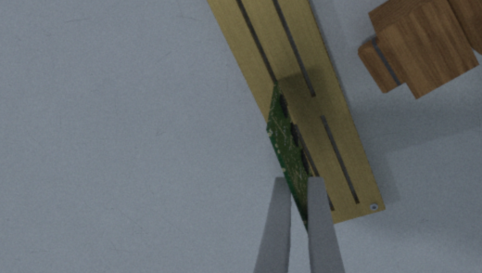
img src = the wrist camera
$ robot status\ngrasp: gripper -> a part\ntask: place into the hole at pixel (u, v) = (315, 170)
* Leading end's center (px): (297, 138)
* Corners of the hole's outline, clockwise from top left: (292, 125), (296, 124), (335, 209), (331, 210)
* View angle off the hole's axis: 36 degrees
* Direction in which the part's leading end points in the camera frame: [-0.01, -0.34, 0.94]
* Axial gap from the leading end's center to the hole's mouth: 8.2 mm
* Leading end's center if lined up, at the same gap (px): (315, 179)
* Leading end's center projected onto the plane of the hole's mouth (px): (297, 129)
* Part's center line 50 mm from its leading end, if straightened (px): (296, 205)
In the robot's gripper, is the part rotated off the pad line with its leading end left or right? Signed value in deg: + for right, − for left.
0
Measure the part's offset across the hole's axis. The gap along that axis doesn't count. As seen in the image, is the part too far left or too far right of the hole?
Too far left
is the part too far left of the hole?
yes
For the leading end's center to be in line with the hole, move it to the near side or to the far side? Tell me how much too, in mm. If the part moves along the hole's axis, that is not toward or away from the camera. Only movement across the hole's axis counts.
Far side, 25.5 mm
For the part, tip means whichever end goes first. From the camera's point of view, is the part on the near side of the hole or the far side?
The near side.
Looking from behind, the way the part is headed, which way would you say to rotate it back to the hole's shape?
Counterclockwise.
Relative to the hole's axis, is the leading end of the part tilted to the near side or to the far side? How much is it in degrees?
Far side, 12 degrees
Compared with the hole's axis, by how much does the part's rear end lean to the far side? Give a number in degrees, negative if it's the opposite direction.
-12
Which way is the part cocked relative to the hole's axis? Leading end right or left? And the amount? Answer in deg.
Left, 1 degree
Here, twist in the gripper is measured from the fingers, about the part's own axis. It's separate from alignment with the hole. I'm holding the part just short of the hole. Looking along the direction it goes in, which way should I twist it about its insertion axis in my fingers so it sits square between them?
Clockwise
